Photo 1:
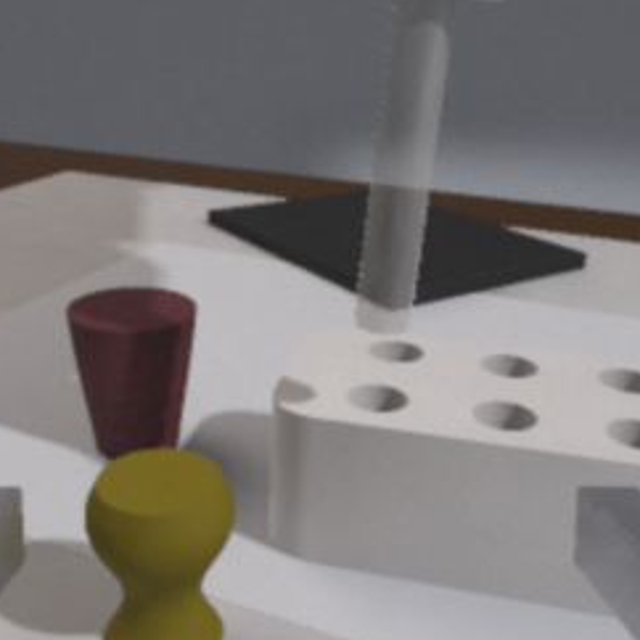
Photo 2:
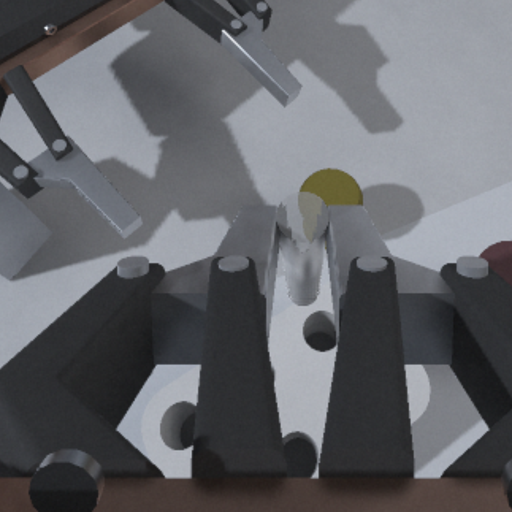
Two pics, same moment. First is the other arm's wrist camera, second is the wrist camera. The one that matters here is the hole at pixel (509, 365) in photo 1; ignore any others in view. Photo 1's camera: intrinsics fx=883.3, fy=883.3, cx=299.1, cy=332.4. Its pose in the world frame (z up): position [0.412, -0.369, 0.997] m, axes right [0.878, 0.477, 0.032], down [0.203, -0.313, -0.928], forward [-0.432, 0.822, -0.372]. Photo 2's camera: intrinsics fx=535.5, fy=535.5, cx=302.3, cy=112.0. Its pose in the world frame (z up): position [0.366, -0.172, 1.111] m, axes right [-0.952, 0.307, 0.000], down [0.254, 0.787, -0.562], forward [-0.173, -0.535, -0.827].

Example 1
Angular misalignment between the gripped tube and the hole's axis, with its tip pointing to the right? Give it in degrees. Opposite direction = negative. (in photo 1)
-3

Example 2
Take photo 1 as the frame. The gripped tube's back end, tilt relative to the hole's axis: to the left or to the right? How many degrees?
right, 3°
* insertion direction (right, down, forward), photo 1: [-0.03, 0.93, 0.37]
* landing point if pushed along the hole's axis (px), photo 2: (303, 306)
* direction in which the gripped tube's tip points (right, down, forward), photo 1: [-0.10, 0.94, 0.31]
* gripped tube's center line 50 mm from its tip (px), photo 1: (416, 59)
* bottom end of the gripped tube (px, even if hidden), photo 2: (303, 289)
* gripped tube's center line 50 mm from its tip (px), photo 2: (302, 248)
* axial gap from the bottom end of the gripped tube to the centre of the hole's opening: 20 mm

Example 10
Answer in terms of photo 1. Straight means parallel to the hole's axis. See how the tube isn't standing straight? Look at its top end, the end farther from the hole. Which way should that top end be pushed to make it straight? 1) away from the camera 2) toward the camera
2

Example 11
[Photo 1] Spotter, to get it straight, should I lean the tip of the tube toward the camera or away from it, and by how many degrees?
Away from the camera, 4°
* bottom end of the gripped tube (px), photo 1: (381, 326)
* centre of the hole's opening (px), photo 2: (297, 456)

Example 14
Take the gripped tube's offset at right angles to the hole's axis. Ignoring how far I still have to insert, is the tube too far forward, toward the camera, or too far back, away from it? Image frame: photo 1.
It's too far forward.
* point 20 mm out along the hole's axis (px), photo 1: (519, 285)

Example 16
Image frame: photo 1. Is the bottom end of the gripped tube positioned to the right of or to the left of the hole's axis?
left
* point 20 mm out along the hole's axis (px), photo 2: (296, 454)
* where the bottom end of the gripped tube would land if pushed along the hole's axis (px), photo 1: (374, 420)
